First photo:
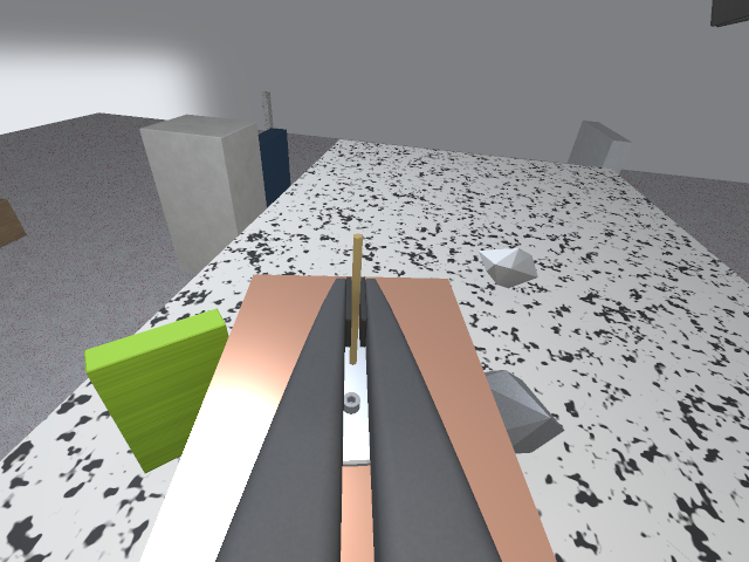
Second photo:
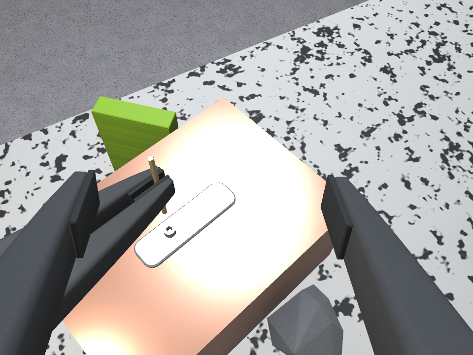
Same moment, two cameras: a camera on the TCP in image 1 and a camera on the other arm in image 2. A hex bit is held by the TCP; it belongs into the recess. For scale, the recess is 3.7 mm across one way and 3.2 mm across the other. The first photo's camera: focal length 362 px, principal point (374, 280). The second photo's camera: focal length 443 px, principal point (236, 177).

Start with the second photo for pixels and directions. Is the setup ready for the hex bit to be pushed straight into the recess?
Yes. It's lined up and straight, so guide it straight in.
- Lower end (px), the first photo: (352, 362)
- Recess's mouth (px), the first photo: (351, 399)
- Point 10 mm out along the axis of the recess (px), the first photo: (352, 383)
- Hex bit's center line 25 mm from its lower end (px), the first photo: (354, 312)
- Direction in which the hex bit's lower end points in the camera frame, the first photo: [-0.06, 0.82, 0.57]
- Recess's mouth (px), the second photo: (169, 229)
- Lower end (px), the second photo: (164, 212)
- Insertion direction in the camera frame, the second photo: [-0.02, 0.53, 0.85]
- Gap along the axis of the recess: 23 mm
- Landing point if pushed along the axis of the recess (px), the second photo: (169, 229)
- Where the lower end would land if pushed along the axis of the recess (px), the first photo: (351, 399)
